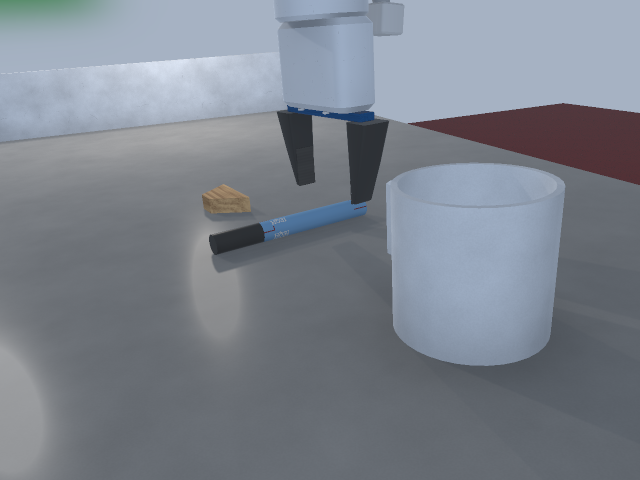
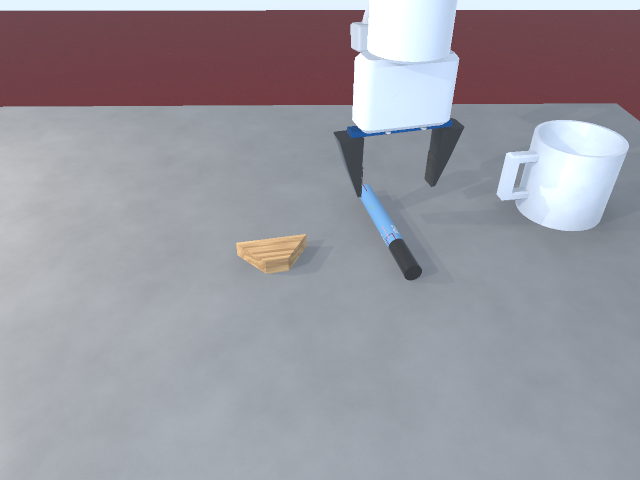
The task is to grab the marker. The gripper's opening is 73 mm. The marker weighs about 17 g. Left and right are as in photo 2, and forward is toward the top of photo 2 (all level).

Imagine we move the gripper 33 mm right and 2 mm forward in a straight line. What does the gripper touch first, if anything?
Nothing
